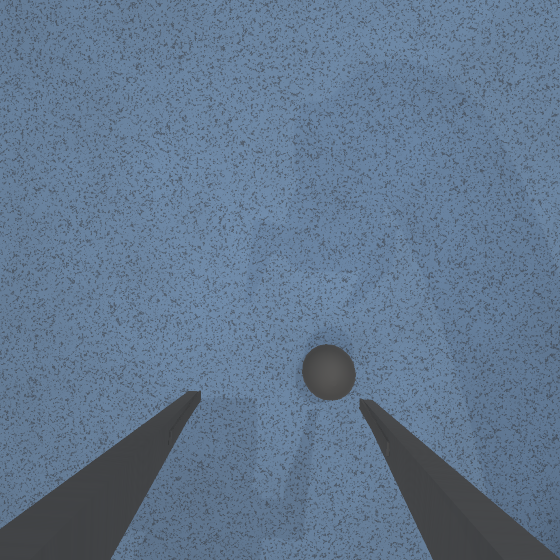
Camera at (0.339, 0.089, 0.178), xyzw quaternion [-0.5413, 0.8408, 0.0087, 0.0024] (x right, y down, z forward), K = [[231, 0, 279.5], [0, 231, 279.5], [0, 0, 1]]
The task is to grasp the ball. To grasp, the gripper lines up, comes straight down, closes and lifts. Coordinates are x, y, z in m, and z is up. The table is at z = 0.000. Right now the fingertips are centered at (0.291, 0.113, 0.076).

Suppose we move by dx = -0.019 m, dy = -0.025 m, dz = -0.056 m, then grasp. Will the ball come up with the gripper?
Yes
